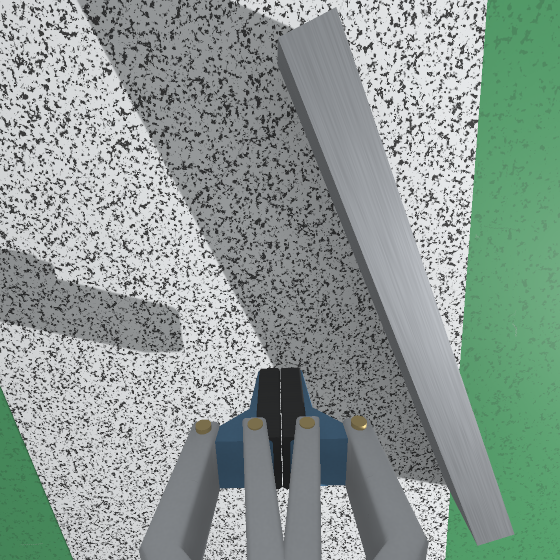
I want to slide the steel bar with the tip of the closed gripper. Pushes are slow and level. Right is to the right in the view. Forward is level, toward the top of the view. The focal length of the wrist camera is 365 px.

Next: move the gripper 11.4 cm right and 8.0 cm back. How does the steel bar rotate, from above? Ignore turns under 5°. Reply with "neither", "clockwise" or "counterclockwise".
counterclockwise
